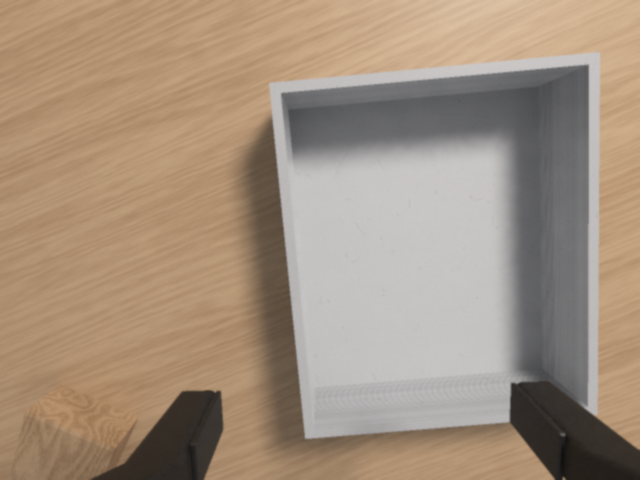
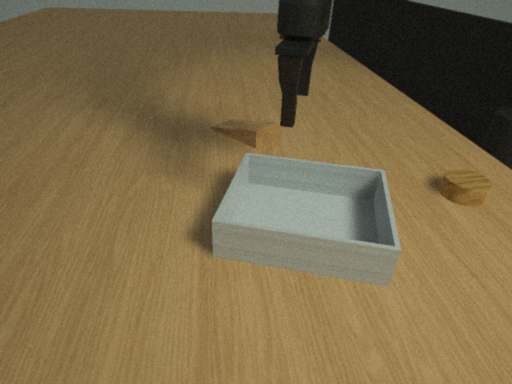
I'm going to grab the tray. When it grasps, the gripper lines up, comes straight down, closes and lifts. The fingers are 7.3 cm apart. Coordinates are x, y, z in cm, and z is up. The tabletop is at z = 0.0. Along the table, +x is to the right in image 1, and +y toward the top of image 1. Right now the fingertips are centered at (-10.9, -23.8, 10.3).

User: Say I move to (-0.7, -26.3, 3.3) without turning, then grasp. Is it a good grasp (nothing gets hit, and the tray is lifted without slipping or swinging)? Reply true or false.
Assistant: true
